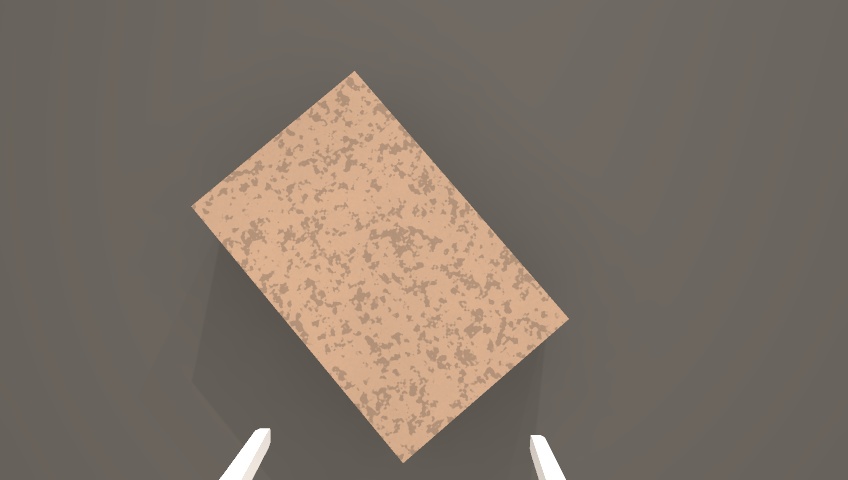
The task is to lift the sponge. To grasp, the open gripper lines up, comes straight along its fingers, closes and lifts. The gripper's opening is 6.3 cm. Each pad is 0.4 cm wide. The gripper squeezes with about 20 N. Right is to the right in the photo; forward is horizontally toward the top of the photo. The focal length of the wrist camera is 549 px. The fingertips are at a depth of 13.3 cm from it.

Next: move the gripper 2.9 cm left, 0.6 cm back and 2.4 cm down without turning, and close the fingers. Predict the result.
A finger hits the sponge on the way in.

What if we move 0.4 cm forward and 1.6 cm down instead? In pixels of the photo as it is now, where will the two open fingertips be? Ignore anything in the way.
(287, 404) and (518, 409)

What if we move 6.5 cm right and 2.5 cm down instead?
(520, 411) and (741, 416)
